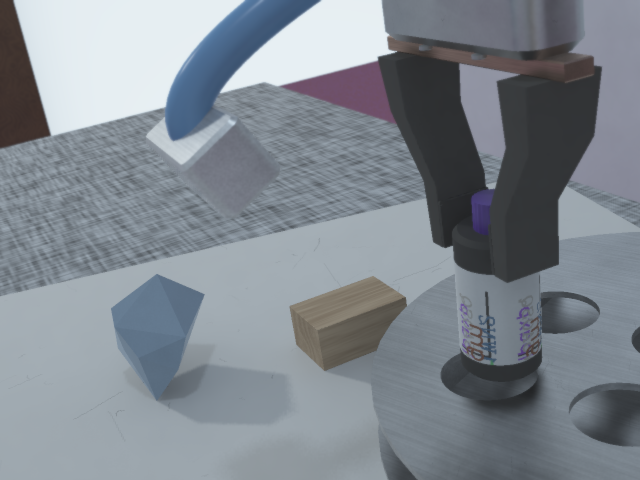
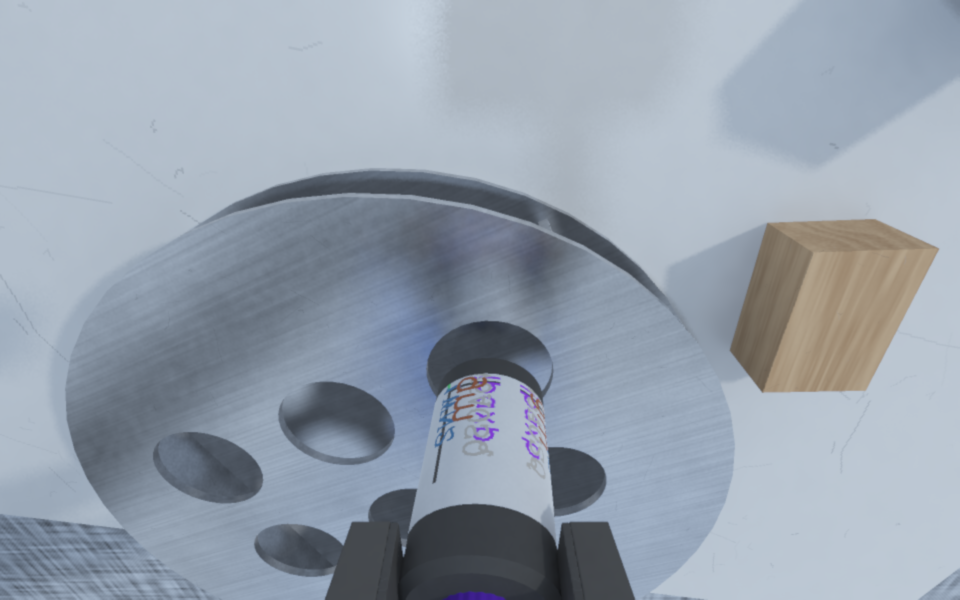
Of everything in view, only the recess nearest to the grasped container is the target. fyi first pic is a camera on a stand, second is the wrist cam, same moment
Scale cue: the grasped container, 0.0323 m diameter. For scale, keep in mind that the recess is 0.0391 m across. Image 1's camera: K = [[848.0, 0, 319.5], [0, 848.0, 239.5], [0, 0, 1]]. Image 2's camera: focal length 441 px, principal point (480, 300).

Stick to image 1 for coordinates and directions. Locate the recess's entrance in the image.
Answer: (488, 372)
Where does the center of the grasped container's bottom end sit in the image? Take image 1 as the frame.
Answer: (501, 361)
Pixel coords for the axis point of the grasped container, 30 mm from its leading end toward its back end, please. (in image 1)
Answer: (498, 297)
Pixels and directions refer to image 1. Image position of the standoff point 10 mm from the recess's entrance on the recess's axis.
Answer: (487, 351)
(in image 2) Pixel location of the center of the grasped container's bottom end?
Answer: (490, 395)
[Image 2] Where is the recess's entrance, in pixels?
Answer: (489, 373)
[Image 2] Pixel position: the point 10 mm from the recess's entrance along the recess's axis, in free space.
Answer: (489, 396)
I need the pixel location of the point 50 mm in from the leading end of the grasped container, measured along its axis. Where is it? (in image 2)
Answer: (481, 558)
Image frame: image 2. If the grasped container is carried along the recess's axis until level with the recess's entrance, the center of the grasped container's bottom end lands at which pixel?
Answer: (490, 389)
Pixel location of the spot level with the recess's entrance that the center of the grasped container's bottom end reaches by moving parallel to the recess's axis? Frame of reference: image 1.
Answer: (501, 367)
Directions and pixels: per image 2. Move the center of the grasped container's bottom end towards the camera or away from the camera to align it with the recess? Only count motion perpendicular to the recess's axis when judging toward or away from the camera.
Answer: Towards
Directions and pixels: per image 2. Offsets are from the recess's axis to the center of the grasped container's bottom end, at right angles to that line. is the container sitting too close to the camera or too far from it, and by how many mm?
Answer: too far from the camera, 6.4 mm
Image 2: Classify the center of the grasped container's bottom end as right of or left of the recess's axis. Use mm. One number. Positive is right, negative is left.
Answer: 0.2
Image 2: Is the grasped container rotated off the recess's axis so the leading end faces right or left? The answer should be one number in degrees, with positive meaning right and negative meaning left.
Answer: 2
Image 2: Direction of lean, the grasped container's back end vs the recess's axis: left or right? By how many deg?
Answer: Left, 2°
